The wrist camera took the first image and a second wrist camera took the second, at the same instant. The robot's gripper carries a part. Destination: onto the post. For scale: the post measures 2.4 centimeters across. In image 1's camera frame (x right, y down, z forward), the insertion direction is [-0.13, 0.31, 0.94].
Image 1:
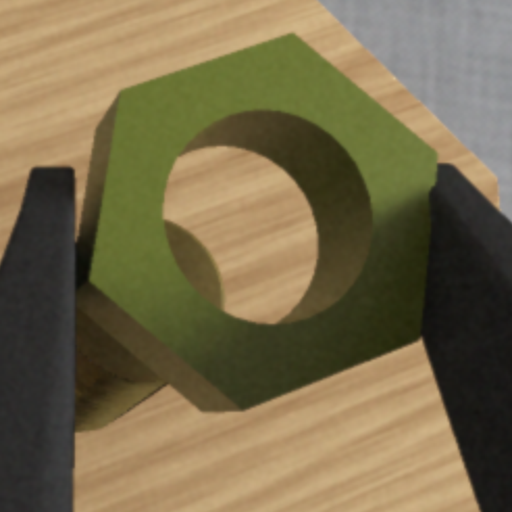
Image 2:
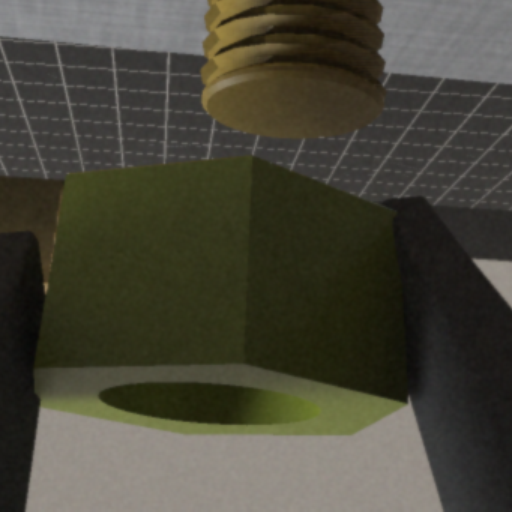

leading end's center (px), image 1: [225, 239]
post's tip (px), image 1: [144, 295]
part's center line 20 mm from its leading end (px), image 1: [268, 215]
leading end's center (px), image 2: [220, 223]
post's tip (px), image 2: [292, 110]
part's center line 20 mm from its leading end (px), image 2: [209, 401]
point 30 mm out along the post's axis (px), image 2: [288, 371]
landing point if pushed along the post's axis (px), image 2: [225, 120]
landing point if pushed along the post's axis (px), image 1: [203, 262]
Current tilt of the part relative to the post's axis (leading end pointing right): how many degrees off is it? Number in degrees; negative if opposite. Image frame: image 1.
0
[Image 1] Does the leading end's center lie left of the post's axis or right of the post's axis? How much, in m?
right, 0.0084 m
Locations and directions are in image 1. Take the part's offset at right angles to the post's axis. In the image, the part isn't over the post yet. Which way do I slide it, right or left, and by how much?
Left, 8.4 mm
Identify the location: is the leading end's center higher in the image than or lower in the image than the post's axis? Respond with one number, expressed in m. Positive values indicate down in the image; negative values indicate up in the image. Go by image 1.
-0.0049
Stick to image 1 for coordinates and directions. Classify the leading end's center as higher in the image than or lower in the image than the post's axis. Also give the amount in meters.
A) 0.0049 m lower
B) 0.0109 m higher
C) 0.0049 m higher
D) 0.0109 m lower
C
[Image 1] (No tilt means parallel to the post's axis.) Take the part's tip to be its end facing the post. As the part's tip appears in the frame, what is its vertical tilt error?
Tip tilted up
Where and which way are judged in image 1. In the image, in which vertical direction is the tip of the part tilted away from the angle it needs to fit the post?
Up
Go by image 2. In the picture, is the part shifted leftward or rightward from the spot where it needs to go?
It's shifted leftward.
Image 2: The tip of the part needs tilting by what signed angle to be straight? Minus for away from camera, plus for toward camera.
+5°
